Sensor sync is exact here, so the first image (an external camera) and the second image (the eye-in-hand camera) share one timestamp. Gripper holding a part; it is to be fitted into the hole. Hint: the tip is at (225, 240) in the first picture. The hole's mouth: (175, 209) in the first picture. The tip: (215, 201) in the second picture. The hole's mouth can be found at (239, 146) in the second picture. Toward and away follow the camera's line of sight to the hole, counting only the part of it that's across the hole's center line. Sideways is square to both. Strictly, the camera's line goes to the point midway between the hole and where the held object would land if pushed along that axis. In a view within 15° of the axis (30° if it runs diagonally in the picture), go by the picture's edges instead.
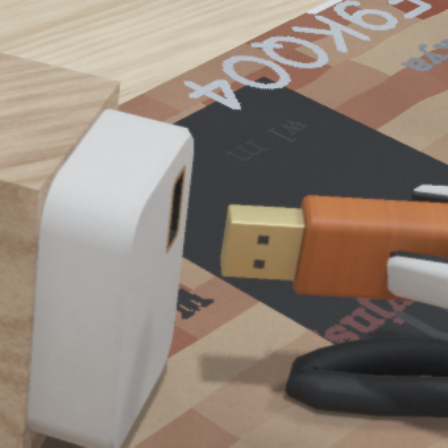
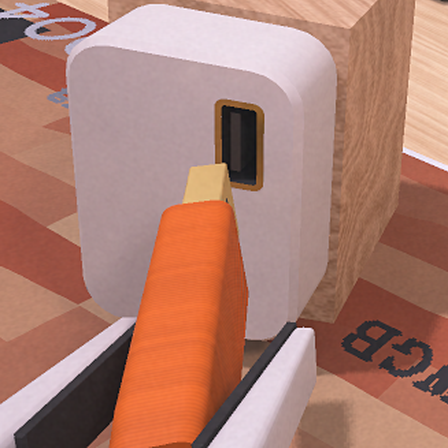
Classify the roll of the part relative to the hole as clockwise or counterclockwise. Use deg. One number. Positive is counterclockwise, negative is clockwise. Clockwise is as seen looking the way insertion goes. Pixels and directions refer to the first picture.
8
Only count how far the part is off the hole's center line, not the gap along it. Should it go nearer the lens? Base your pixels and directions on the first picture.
Yes
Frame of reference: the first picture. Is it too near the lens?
No
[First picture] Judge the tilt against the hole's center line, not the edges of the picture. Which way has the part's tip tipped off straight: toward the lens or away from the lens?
Toward the lens, by 17°.
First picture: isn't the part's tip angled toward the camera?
yes
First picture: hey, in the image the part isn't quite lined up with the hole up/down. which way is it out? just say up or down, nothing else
down
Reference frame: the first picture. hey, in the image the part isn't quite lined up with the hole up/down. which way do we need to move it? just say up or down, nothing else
up
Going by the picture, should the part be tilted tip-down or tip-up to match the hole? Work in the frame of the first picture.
tip-up
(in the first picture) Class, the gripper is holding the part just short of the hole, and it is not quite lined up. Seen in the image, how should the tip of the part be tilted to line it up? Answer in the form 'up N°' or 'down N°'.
up 11°
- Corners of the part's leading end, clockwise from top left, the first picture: (228, 203), (230, 222), (221, 277), (220, 258)
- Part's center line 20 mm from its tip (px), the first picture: (348, 247)
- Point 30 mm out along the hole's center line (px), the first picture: (357, 257)
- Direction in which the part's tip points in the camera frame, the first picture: [-1.00, -0.06, 0.00]
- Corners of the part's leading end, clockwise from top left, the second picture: (189, 166), (226, 161), (239, 234), (204, 239)
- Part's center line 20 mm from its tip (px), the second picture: (200, 296)
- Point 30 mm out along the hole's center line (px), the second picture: (119, 271)
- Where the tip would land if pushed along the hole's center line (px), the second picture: (243, 169)
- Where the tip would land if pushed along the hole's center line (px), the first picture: (174, 227)
